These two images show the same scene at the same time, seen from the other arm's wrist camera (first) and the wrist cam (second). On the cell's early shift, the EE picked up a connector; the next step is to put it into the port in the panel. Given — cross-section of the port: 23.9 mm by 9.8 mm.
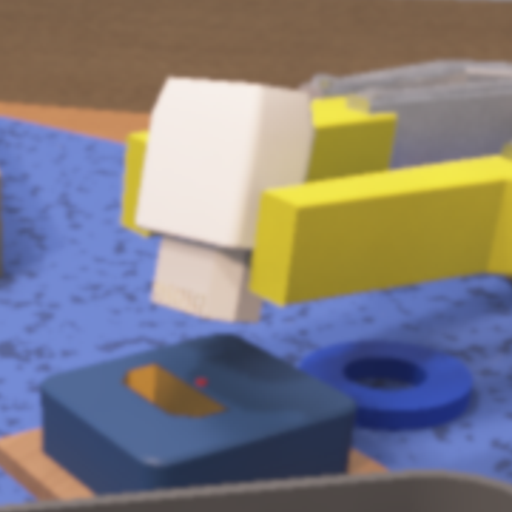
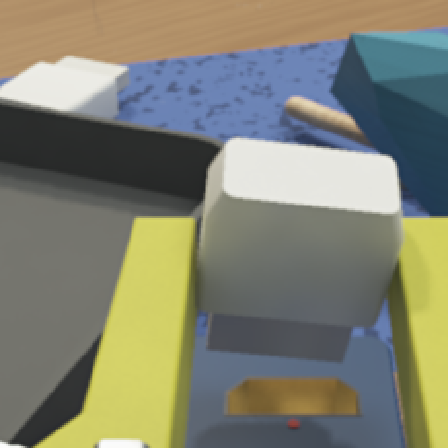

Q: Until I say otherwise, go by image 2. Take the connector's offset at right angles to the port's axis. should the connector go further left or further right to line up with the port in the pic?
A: further right
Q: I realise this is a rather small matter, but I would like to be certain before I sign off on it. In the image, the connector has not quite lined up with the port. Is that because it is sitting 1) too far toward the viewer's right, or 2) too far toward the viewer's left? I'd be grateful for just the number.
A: 2
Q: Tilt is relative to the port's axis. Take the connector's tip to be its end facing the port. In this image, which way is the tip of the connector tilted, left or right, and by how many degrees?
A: Left, 8.3 degrees
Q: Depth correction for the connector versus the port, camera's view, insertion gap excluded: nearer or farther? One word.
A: farther
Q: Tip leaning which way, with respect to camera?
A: Away from the camera.
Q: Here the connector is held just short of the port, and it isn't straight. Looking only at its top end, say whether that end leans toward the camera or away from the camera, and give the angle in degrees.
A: Toward the camera, 14.5°
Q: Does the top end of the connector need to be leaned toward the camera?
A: No
